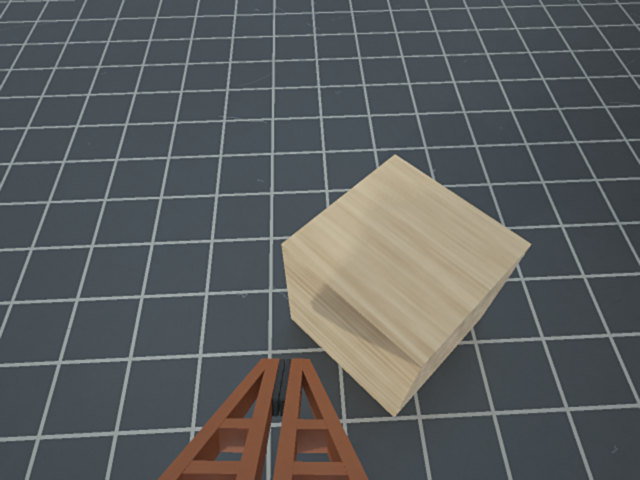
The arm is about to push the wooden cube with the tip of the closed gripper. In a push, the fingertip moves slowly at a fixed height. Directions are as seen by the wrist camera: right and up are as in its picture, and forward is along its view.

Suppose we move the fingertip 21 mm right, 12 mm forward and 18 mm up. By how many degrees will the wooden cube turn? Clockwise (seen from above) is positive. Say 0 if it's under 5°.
0
